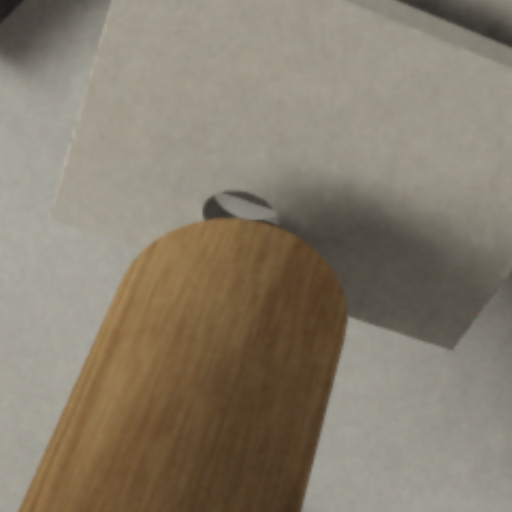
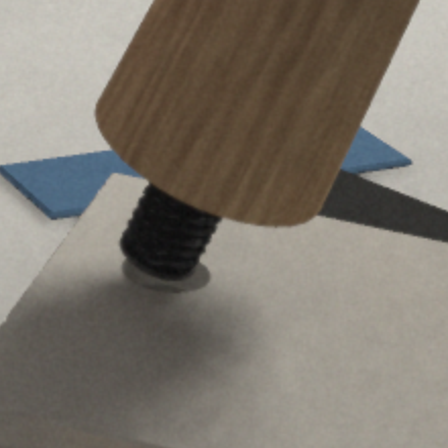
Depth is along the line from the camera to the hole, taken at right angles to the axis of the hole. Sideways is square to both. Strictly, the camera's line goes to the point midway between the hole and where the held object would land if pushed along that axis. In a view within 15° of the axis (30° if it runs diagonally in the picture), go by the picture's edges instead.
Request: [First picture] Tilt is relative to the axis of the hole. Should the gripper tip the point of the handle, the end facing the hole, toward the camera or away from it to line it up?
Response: Toward the camera
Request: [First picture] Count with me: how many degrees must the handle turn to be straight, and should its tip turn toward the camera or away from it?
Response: 17 degrees, toward the camera.
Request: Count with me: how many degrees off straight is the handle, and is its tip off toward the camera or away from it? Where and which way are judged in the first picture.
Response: 17 degrees, away from the camera.
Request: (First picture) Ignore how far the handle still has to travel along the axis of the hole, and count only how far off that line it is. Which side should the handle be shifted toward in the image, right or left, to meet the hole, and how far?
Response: Left, 3.7 mm
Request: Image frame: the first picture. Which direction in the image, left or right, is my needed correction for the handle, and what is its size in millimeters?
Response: Left, 3.7 mm
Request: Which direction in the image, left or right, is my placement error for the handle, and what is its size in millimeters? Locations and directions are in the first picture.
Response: Right, 3.7 mm
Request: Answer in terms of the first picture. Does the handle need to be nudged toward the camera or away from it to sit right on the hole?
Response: Toward it
